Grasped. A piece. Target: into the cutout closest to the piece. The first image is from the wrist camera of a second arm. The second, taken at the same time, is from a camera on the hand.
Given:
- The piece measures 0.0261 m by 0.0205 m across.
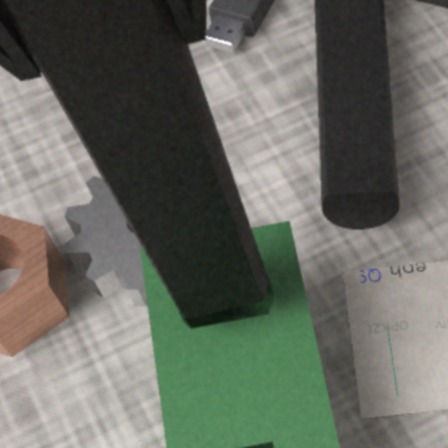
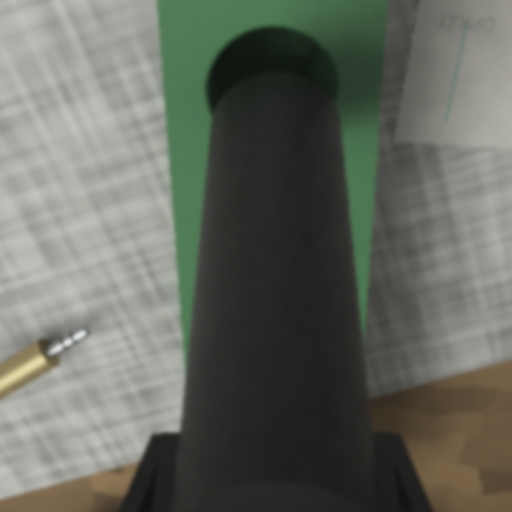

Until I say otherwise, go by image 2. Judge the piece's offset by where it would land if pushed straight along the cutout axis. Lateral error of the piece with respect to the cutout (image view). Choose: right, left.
Left

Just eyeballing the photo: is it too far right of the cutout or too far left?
It's too far left.

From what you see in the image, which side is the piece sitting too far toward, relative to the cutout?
The left

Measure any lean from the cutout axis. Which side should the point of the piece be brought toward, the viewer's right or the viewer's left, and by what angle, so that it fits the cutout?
The viewer's left, 4°

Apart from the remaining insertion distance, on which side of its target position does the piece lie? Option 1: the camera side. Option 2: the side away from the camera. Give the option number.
2

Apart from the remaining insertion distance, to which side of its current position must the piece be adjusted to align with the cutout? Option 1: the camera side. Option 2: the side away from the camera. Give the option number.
1
